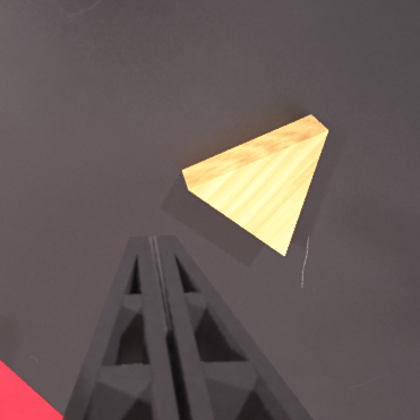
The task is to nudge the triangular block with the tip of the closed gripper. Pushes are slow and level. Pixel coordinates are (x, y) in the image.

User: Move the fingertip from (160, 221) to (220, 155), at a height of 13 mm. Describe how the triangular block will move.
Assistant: It slides, and turns clockwise by about 40° (seen from above).
